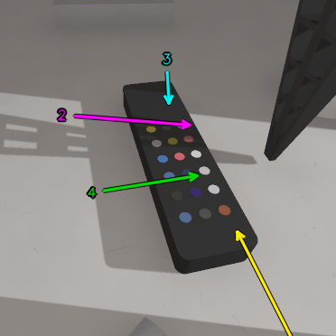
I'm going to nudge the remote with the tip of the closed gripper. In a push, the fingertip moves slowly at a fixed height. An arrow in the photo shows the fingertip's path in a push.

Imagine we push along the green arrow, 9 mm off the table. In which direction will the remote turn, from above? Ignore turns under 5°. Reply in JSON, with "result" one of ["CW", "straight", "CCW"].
{"result": "CCW"}
